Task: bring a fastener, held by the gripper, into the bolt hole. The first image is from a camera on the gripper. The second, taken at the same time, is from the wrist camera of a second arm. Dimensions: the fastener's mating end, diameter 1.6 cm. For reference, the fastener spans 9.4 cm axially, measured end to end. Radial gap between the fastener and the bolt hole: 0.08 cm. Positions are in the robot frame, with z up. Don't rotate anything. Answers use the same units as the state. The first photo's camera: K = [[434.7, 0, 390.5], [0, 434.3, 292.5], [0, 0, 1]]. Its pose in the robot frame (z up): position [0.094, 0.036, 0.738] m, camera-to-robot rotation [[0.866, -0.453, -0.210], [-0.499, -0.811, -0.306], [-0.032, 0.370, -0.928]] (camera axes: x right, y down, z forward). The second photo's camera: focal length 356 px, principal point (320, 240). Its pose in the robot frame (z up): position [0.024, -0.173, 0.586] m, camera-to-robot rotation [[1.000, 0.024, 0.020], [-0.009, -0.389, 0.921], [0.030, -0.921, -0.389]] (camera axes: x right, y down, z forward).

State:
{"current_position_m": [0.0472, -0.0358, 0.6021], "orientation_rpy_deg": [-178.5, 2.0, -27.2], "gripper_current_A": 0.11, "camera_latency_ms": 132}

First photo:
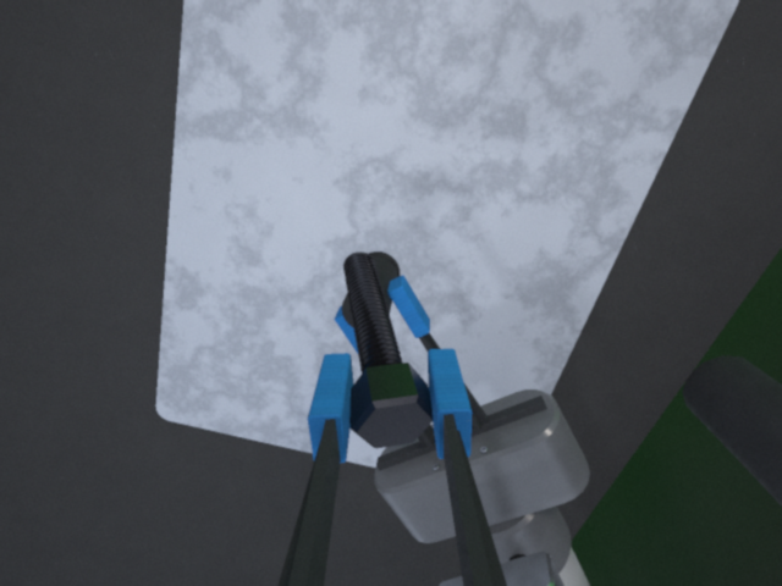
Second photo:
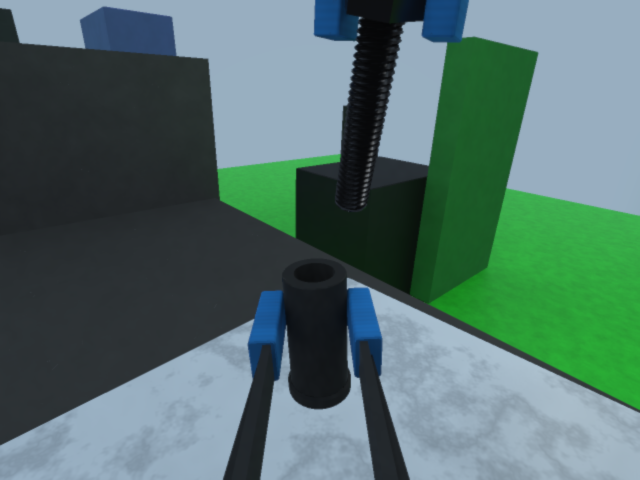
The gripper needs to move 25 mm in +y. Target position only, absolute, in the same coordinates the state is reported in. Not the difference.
[0.0472, -0.0108, 0.6021]

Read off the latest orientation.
[-178.5, 2.0, -27.2]
